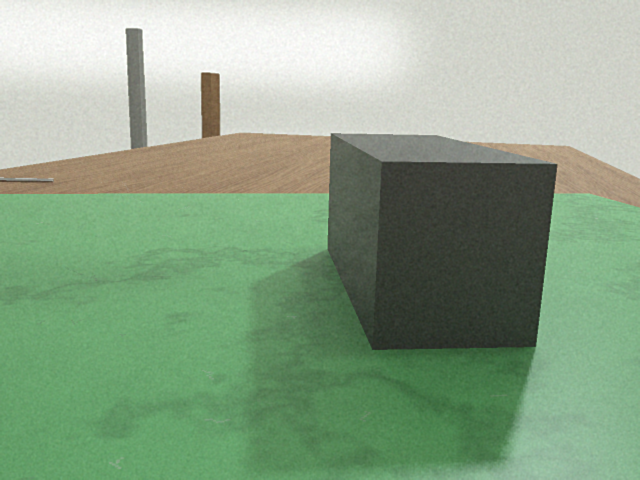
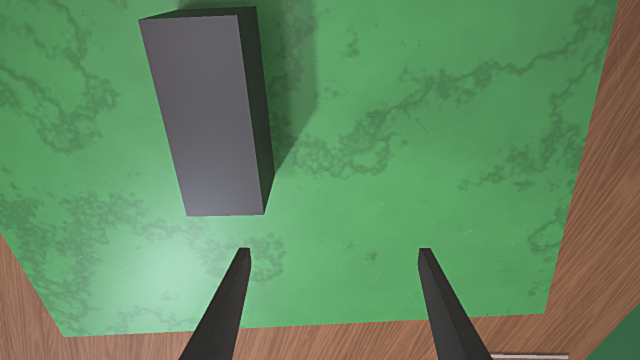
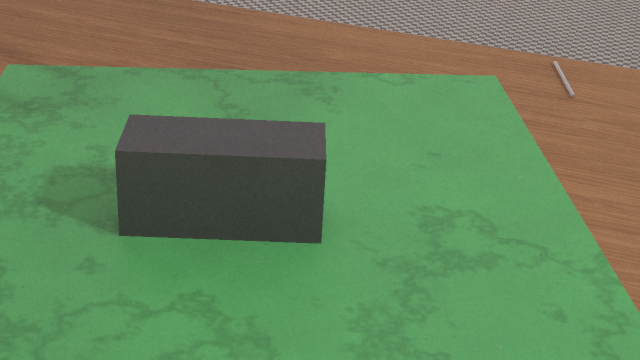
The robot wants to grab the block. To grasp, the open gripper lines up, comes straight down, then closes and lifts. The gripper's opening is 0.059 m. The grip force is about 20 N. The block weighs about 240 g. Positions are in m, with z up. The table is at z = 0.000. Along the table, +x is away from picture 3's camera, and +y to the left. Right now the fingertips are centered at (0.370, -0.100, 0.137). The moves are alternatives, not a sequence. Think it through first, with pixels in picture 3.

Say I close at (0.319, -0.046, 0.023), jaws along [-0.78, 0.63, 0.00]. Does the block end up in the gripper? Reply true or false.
Open fingertips: (119, 185) and (196, 152)
Their height above the table: 0.023 m
Way in: a finger hits the block at (120, 140).
Answer: false

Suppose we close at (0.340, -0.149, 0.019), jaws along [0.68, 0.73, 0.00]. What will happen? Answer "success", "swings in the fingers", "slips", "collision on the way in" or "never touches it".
Open fingertips: (303, 148) and (376, 182)
Their height above the table: 0.019 m
Way in: clear.
Between the pads: nothing. They close 0.012 m to the side of it.
Answer: never touches it
